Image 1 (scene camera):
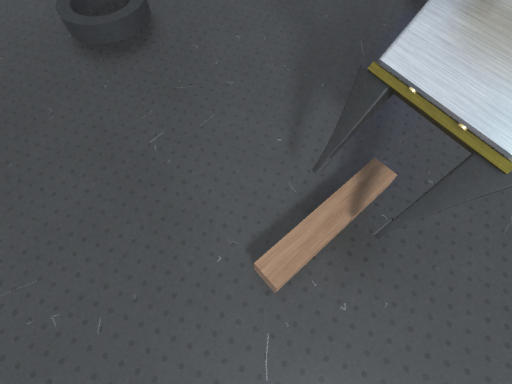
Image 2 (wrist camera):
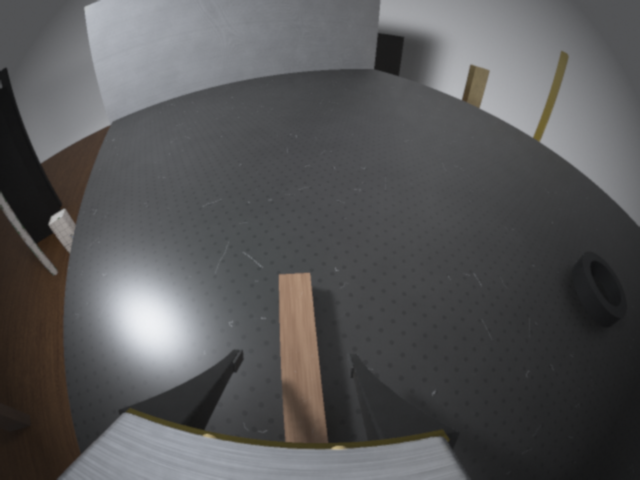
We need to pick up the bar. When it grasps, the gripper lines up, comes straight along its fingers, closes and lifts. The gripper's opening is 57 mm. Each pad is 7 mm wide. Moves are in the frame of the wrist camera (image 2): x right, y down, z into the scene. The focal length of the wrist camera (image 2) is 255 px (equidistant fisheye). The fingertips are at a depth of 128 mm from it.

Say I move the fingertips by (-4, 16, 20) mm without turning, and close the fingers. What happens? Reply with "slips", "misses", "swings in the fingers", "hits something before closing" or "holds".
holds

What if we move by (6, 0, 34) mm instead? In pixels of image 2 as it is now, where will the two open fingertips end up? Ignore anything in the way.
(266, 334) and (351, 336)

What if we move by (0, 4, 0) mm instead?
(244, 359) and (346, 363)
